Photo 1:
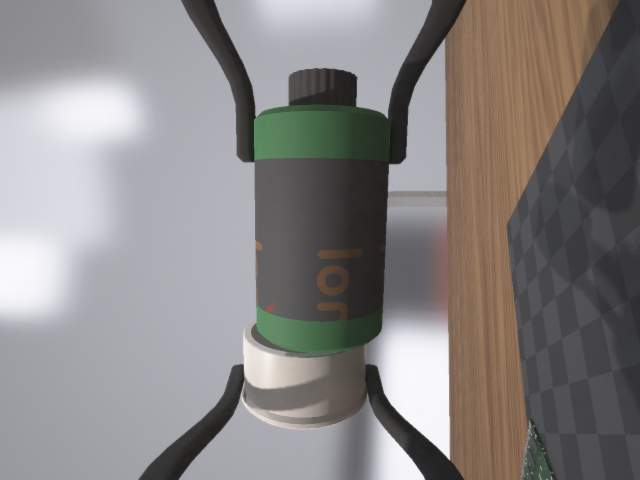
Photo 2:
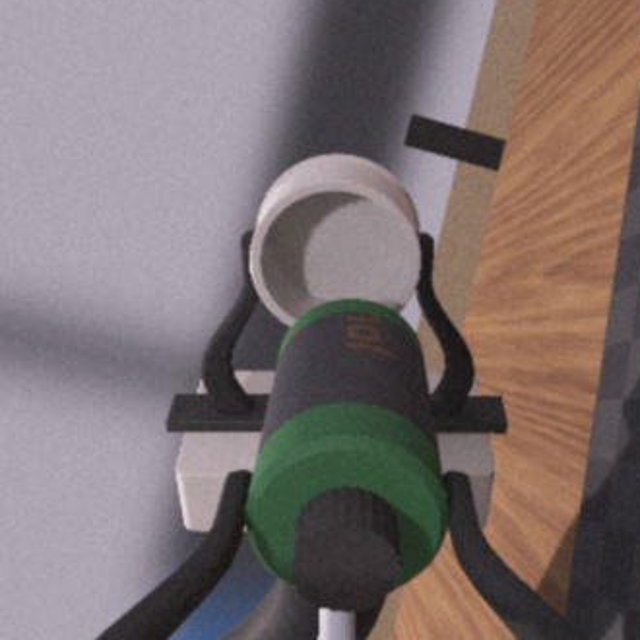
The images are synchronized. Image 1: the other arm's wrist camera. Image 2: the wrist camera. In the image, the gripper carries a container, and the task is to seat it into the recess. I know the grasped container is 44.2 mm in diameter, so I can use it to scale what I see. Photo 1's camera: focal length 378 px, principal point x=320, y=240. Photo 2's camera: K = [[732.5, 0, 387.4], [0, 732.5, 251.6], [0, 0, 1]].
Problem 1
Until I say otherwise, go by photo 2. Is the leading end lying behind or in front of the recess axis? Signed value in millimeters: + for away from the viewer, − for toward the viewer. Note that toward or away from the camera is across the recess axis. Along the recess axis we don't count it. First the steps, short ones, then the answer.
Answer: Photo 2: leading end at x=351, y=361, recess at x=335, y=263
Photo 1: leading end at x=319, y=327, recess at x=305, y=328
Let g be the gap along the axis, d the offset away from photo 2's camera, and s the offset to the right in photo 2
s ≈ 6.8 mm
In photo 2 it looks 29.4 mm out along the axis: 0.37 g + 0.93 d - 0.04 s = 29.4
In photo 1 it looks 0.3 mm out along the axis: 0.93 g - 0.38 d - 0.03 s = 0.3
Solving: g = 11.7 mm, d = 27.3 mm
Final answer: 27.3
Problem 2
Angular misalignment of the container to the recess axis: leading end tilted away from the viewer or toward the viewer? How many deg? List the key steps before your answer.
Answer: If it were straight, the container would be seen about 29° from end-on
It's seen about 29° from end-on
Its back end leans 29 - 29 = 0°
Final answer: 0 degrees
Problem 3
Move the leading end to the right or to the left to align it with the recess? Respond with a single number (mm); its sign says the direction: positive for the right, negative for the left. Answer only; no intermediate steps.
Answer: -6.8
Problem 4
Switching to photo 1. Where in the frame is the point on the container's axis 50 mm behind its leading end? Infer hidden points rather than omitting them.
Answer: x=321, y=186
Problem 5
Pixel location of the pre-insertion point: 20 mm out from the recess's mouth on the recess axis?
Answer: x=305, y=284
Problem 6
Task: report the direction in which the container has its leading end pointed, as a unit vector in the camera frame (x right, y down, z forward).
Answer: [-0.01, 0.99, 0.16]
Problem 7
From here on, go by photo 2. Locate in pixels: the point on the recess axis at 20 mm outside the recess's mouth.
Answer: x=333, y=289
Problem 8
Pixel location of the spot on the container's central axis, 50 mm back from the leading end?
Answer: x=348, y=462
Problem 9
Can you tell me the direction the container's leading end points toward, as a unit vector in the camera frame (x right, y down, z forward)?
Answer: [-0.03, -0.35, 0.93]
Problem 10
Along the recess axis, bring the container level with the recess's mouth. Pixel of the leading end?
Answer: x=352, y=343
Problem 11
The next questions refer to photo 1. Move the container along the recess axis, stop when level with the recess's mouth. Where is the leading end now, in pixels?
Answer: x=318, y=358
